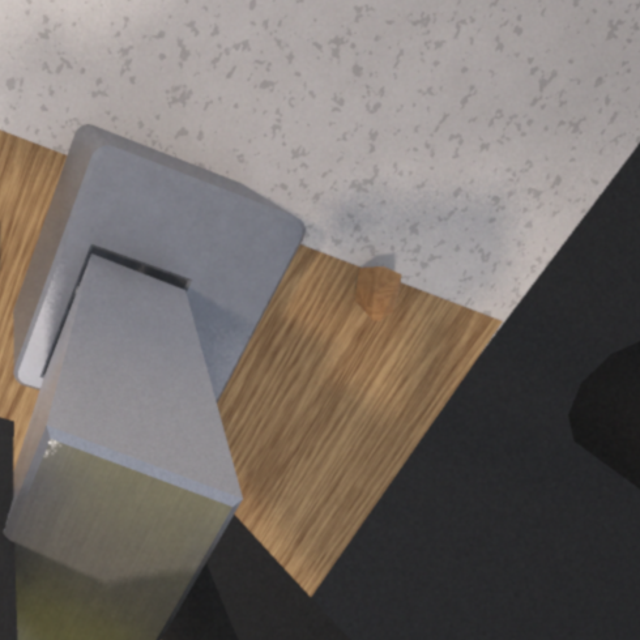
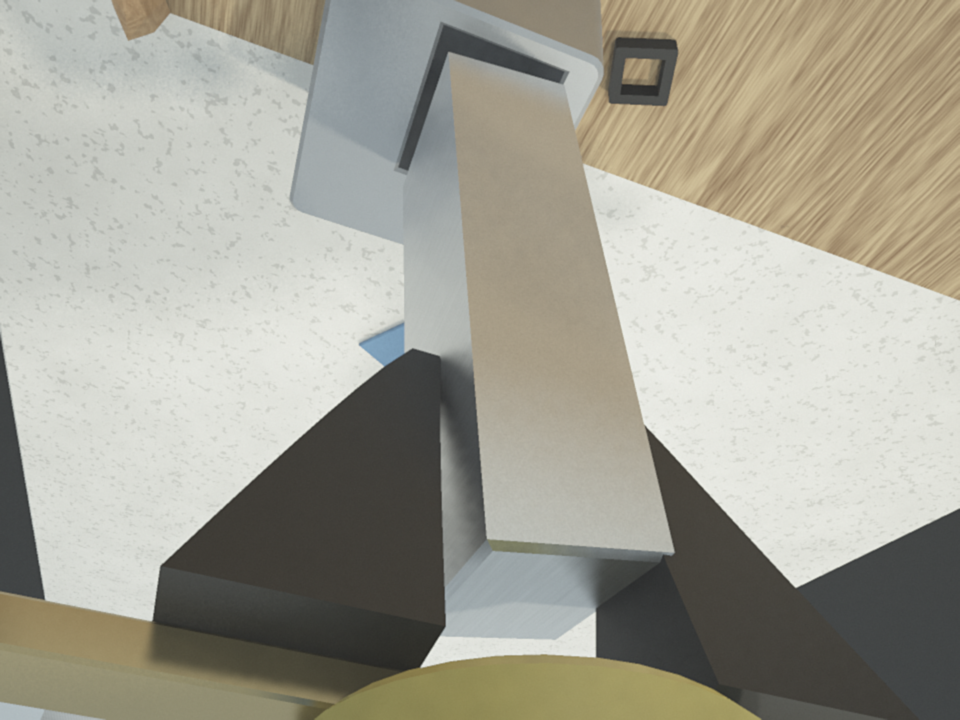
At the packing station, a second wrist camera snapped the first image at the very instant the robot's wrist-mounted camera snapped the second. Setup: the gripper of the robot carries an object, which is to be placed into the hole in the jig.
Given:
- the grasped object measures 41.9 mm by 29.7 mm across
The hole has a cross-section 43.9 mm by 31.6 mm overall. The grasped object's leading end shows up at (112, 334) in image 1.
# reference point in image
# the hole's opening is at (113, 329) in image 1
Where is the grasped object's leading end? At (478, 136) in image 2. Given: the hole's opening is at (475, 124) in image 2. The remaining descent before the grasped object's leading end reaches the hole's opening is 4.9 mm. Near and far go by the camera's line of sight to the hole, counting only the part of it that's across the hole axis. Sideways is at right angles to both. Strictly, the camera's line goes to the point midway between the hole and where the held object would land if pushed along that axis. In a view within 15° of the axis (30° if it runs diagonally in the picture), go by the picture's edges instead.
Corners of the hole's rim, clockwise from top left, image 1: (92, 247), (188, 281), (132, 402), (43, 375)
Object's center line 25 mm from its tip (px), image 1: (109, 362)
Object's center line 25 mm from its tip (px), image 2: (485, 201)
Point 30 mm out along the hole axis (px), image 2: (464, 195)
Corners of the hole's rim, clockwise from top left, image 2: (443, 26), (564, 73), (501, 205), (397, 169)
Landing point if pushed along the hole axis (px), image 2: (480, 126)
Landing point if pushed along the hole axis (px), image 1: (110, 328)
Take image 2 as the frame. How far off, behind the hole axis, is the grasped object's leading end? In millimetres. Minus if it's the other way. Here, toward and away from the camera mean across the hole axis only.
0
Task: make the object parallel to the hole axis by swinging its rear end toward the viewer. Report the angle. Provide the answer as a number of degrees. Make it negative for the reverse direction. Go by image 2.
2
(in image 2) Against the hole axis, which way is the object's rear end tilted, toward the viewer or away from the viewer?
Away
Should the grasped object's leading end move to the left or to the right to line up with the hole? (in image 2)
Left
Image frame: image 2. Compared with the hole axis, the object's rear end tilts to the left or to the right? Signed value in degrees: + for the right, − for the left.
9
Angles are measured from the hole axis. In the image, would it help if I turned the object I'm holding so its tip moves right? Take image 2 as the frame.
Yes
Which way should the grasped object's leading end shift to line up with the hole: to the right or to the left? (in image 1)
Right
